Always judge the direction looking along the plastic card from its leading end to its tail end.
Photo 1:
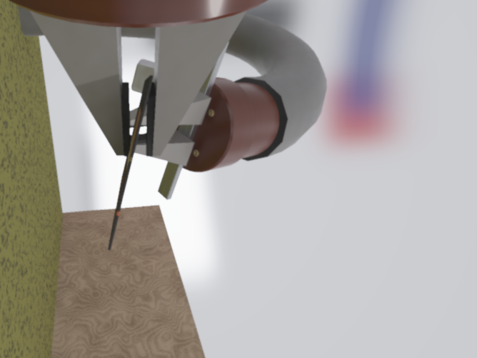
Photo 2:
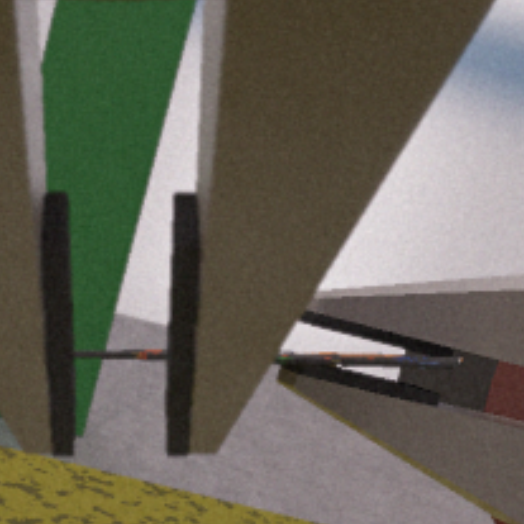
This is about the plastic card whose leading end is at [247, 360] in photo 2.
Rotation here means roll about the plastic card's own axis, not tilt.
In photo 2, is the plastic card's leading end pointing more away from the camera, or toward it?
toward

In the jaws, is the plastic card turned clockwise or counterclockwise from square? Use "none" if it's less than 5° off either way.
counterclockwise
